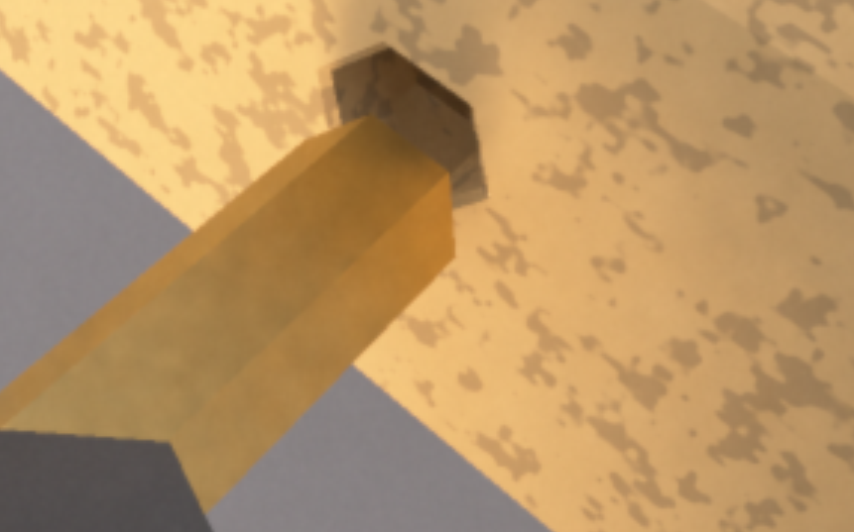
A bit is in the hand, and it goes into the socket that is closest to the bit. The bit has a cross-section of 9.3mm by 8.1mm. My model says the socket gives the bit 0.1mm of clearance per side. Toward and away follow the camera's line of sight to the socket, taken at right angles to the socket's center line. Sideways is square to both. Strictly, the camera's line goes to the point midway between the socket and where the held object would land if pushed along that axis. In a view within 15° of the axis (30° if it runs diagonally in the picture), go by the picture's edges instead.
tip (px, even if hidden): x=383, y=192
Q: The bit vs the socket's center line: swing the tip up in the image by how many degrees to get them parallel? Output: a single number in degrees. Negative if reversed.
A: 1
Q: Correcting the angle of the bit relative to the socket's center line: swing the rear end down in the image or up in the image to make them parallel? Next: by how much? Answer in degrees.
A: down, 1°
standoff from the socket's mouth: 2 mm
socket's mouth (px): x=400, y=131
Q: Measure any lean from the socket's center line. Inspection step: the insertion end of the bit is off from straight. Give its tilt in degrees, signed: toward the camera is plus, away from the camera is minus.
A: -10°
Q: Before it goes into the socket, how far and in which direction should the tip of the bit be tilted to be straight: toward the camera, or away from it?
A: 10° toward the camera
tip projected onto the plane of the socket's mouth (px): x=405, y=171
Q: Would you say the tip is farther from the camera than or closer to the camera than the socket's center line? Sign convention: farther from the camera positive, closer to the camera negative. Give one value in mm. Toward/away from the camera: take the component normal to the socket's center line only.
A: 2
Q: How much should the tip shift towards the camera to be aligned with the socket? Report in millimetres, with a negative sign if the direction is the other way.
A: 2
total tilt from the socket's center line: 10°
